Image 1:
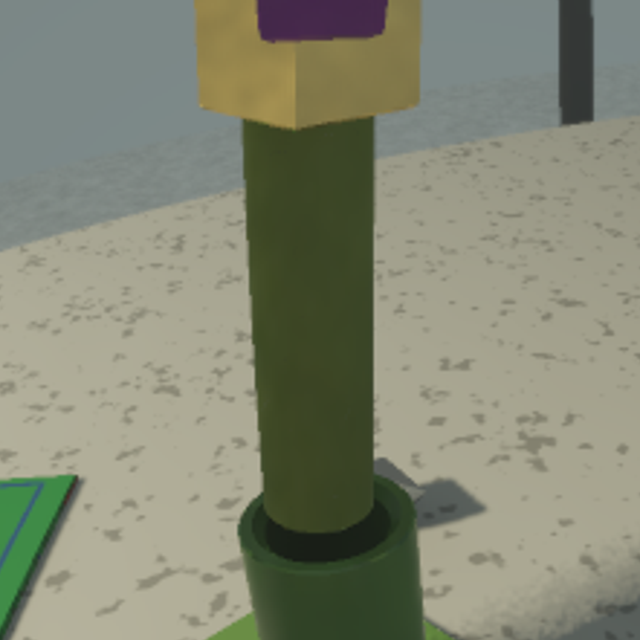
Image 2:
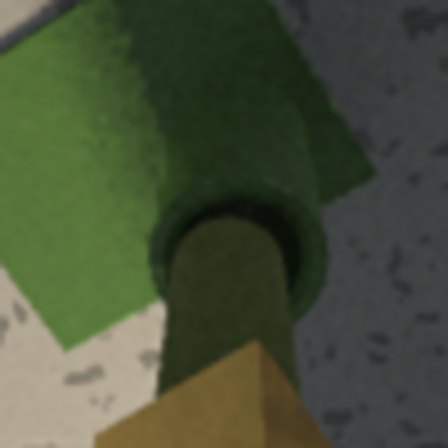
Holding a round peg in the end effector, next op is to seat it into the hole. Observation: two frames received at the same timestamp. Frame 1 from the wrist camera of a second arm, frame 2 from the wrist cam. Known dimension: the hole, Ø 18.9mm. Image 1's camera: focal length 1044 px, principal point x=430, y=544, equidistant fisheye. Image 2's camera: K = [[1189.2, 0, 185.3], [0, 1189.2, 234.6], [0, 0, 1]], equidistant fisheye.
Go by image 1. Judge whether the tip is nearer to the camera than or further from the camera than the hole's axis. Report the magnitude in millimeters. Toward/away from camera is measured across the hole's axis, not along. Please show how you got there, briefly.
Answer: Image 1: tip at x=319, y=507, hole at x=326, y=516
Image 2: tip at x=228, y=268, hole at x=238, y=262
Let g be the gap along the axis, d the offset away from image 1's camera, and s the offset to the right in image 1
s ≈ -0.8 mm
In image 1 it looks 1.4 mm out along the axis: 0.82 g + 0.57 d = 1.4
In image 2 it looks -1.5 mm across the axis (right is positive): -1.0 d + 0.06 s = -1.5
Solving: g = 0.7 mm, d = 1.5 mm
So: further, 1.5 mm

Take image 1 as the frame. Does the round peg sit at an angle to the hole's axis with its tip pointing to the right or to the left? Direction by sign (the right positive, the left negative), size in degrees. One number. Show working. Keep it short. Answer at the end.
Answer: Tip at x=319, y=507
50 mm back along its center line: x=309, y=177
If it were straight, that would be at x=277, y=179
The difference has a component of 31.8 px to the right
At about 8.03 px/mm, that's 31.8 / 8.03 = 4.0 mm
Its back end leans asin(4.0 / 50) = 5° that way, so its tip points to the left
So: -5

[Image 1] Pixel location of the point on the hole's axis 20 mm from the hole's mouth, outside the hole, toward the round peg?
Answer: x=310, y=397

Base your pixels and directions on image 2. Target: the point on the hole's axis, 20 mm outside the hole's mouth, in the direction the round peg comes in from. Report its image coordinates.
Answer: x=238, y=321

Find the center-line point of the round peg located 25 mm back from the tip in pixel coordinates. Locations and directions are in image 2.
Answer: x=228, y=332

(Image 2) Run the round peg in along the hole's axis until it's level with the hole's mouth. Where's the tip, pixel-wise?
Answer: x=228, y=266

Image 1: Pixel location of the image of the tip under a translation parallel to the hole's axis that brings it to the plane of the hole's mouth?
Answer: x=319, y=511
